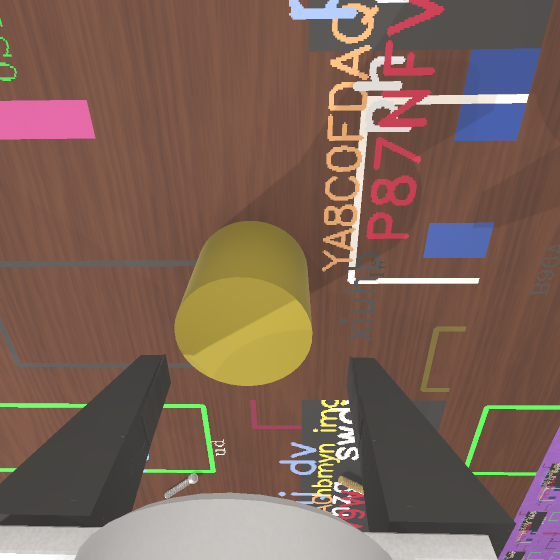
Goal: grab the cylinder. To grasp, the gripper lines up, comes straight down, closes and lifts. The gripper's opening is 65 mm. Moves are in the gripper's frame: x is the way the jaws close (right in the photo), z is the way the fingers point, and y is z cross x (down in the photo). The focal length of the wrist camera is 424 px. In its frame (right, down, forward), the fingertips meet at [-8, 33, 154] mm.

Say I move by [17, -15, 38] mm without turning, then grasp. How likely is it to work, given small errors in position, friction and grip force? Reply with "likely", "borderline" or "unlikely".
unlikely

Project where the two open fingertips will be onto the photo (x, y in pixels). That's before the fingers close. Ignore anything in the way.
[226, 280] and [381, 282]

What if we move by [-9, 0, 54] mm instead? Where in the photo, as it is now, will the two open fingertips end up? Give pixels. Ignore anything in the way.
[177, 288] and [315, 290]

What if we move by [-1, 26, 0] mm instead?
[175, 418] and [339, 420]

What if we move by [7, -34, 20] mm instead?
[187, 261] and [368, 262]

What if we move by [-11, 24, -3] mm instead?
[146, 418] and [314, 421]

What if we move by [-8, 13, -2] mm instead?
[151, 396] and [324, 399]

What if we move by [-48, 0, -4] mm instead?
[33, 373] and [214, 376]
